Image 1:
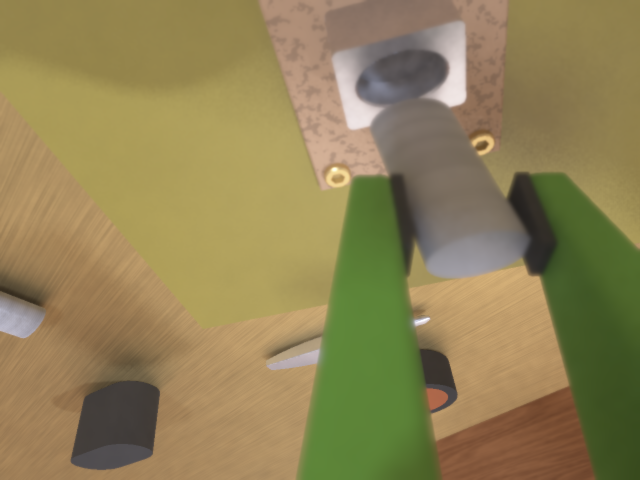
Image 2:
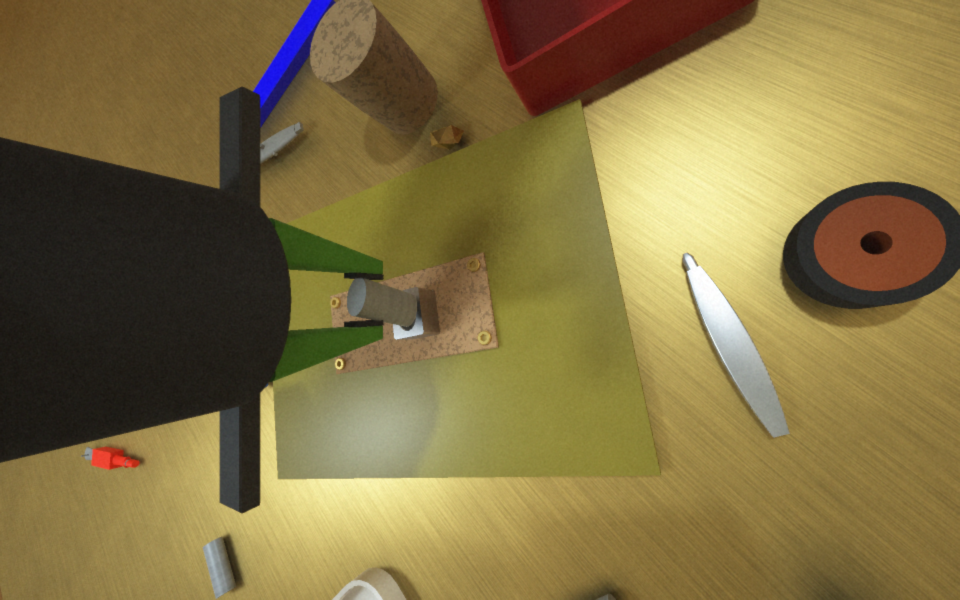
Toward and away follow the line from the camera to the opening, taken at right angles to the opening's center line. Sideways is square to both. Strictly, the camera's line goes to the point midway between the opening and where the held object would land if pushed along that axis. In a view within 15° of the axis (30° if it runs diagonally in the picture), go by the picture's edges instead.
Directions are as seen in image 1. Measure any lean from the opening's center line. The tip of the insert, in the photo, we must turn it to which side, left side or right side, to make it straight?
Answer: right
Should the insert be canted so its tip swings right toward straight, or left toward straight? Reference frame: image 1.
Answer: Right
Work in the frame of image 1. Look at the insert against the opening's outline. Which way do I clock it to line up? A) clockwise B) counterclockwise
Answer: B
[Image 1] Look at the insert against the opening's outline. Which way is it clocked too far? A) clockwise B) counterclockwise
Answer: A
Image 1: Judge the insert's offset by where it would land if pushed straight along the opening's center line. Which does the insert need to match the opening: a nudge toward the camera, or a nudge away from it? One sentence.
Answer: It needs a nudge toward the camera.
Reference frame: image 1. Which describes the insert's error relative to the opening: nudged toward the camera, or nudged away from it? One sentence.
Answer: It's nudged away from the camera.
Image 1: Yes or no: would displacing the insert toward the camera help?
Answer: Yes
